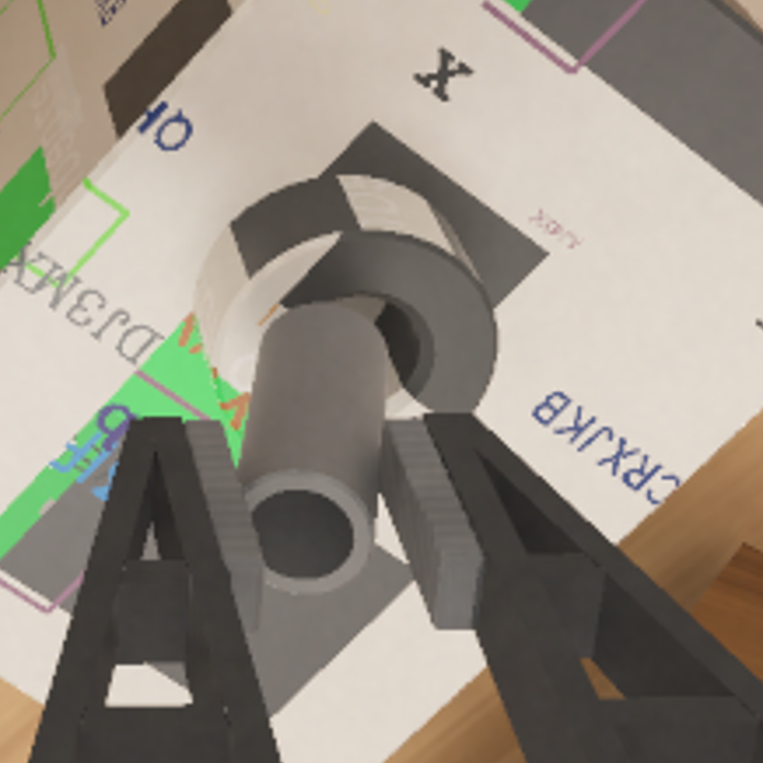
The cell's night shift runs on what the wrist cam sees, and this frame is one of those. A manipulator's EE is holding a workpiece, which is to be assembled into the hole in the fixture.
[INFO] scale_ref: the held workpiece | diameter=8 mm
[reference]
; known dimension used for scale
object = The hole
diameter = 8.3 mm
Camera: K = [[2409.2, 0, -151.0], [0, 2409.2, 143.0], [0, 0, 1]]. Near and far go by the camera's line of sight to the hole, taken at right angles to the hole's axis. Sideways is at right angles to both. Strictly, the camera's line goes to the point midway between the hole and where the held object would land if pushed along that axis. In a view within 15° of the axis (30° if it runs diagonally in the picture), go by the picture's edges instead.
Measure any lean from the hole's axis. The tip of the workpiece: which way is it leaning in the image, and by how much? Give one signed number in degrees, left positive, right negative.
-13.5°
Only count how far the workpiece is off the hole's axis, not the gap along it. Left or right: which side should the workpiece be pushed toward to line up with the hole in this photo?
right
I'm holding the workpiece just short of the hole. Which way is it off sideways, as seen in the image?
Left.
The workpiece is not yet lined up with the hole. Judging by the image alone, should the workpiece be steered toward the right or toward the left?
Toward the right
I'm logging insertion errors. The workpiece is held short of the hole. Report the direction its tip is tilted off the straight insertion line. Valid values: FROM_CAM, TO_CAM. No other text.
FROM_CAM
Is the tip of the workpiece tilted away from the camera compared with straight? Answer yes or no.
yes
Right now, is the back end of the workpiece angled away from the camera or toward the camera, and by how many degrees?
Toward the camera, 6.6 degrees
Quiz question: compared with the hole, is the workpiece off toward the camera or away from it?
Toward it
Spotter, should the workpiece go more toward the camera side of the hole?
No
